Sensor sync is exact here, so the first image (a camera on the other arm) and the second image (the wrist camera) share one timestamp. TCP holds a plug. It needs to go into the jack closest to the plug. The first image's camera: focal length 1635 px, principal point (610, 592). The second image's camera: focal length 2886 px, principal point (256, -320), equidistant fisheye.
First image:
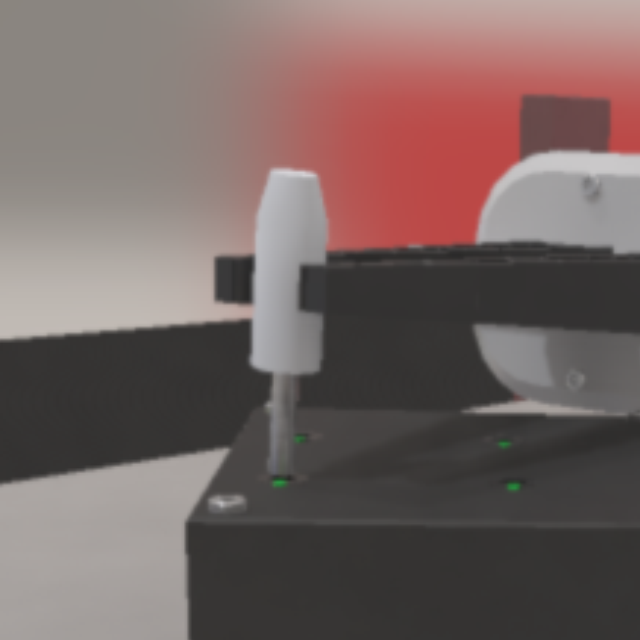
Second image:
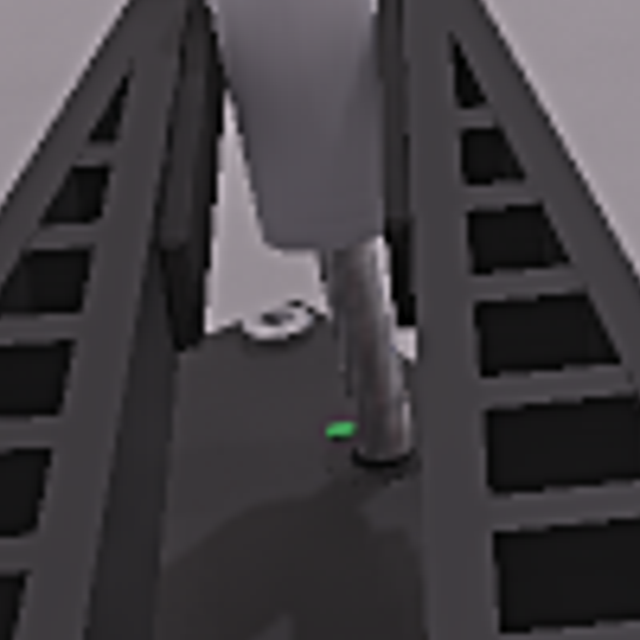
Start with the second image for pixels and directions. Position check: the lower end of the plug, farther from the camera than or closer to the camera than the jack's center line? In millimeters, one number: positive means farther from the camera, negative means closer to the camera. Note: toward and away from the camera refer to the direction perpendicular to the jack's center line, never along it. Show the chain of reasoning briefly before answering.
The second image: tip at (389, 454), jack at (380, 455)
The first image: tip at (281, 475), jack at (282, 478)
Let g be the gap along the axis, d the offset away from the second image's camera, and s the offset to the right in the second image
s ≈ 0.6 mm
In the second image it looks 0.1 mm out along the axis: 0.89 g + 0.45 d = 0.1
In the first image it looks 0.4 mm out along the axis: 0.98 g - 0.17 d + 0.13 s = 0.4
Solving: g = 0.3 mm, d = -0.3 mm
Answer: -0.3
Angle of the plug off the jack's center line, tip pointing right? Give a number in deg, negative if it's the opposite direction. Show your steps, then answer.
Tip at (389, 454)
30 mm back along its center line: (303, 56)
If it were straight, that would be at (343, 53)
The difference has a component of 40.6 px left
At about 15.04 px/mm, that's 40.6 / 15.04 = 2.7 mm
Its rear end leans asin(2.7 / 30) = 5° that way, so its tip points right
Answer: 5
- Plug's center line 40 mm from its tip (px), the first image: (292, 224)
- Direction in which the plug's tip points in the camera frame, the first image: [-0.11, 0.94, 0.33]
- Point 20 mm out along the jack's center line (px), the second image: (350, 194)
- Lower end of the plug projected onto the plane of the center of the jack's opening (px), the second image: (389, 457)
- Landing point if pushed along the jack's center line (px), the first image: (281, 477)
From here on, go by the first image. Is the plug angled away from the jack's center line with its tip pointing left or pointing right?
Left
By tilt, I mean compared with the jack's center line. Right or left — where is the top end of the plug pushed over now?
It is pushed over to the right.
